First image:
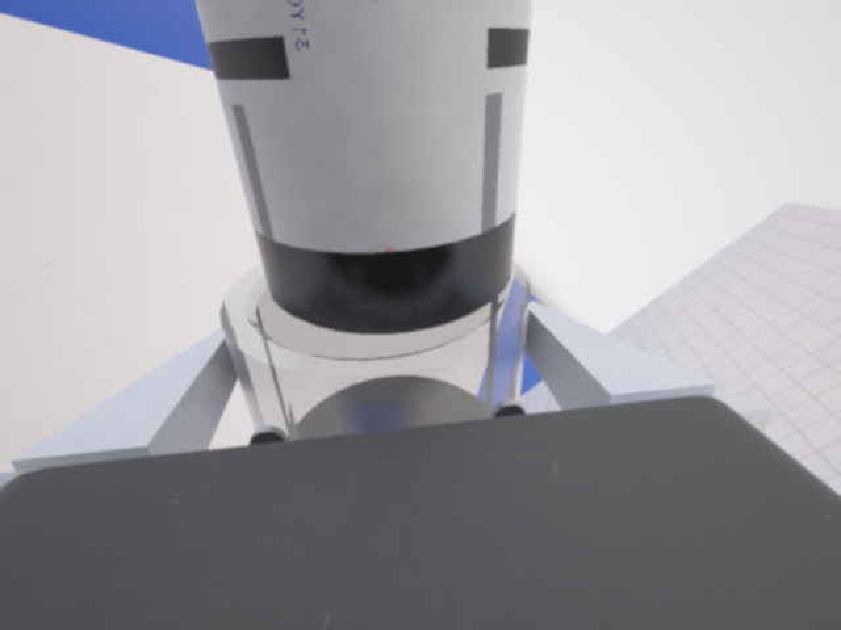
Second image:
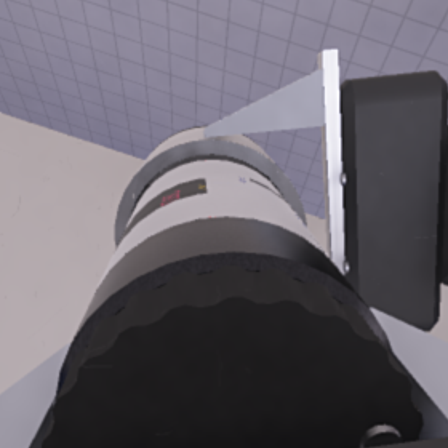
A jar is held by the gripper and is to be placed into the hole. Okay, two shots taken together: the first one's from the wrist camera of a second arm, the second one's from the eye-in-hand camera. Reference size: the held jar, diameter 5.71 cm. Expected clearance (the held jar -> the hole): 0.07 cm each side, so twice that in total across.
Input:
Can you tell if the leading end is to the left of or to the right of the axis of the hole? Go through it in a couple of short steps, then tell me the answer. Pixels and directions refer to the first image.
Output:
Leading end at (391, 272), hole at (378, 281)
Gap along the axis ≈ 2.1 mm
Pushed straight in, it lands at (392, 280)
Its miss has a component of 14.2 px to the right
Scale that way ≈ 4.08 px/mm
Offset = 14.2 / 4.08 = 3.5 mm
Answer: Right

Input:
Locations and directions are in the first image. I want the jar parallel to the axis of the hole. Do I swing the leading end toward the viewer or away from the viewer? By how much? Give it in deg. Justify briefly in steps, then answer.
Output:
If it were straight, the jar would be seen about 65° from end-on
It's seen about 64° from end-on
Its back end leans 65 - 64 = 1° toward the viewer, so its leading end points away from the viewer
Answer: Toward, 1 deg
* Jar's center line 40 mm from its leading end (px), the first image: (376, 89)
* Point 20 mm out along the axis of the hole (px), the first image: (370, 201)
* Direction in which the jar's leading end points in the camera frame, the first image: [0.04, 0.86, 0.51]
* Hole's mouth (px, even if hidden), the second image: (212, 239)
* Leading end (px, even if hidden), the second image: (212, 232)
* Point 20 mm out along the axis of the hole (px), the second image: (213, 255)
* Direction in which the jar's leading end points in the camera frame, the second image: [-0.11, -0.39, 0.91]
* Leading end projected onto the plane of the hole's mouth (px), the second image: (212, 230)
